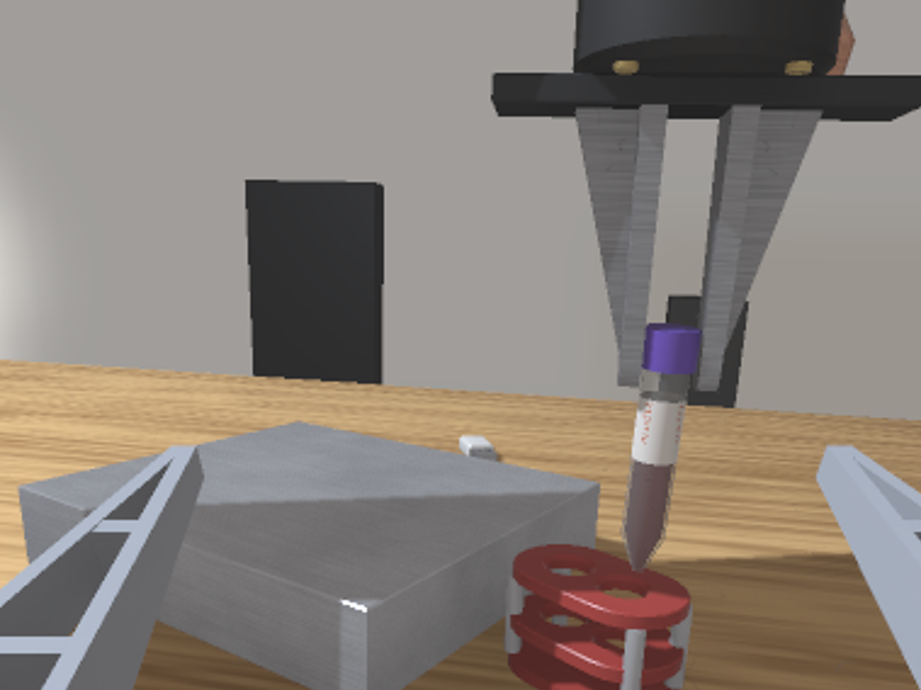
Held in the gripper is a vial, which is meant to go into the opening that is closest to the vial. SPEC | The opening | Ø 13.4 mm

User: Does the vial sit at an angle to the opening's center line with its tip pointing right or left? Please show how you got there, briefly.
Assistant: Tip at (637, 569)
50 mm back along its center line: (664, 388)
If it were straight, that would be at (656, 385)
The difference has a component of 7.3 px right
At about 4.14 px/mm, that's 7.3 / 4.14 = 1.8 mm
Its top leans asin(1.8 / 50) = 2° that way, so its tip points left
Final answer: Left

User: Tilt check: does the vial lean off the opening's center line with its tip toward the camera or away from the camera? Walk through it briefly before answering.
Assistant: If it were straight, the vial would be seen about 68° from end-on
It's seen about 65° from end-on
Its top leans 68 - 65 = 3° toward the camera, so its tip points away from the camera
Final answer: Away

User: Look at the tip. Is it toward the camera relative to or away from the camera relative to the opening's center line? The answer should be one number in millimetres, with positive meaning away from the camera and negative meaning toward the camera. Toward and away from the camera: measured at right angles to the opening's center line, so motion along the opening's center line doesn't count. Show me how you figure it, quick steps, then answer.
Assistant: Tip at (637, 569), opening at (623, 586)
Gap along the axis ≈ 6.2 mm
Pushed straight in, it lands at (635, 590)
Its miss has a component of 3.0 px toward the camera
Scale that way ≈ 1.47 px/mm
Offset = 3.0 / 1.47 = 2.0 mm
Final answer: -2.0

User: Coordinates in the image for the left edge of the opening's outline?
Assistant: (598, 583)

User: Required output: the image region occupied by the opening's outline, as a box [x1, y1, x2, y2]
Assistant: [598, 576, 647, 596]

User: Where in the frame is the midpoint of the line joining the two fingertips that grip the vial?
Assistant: (666, 388)

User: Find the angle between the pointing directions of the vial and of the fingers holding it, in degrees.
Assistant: 6 deg

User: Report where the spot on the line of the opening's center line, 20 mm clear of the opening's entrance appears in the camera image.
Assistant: (629, 517)
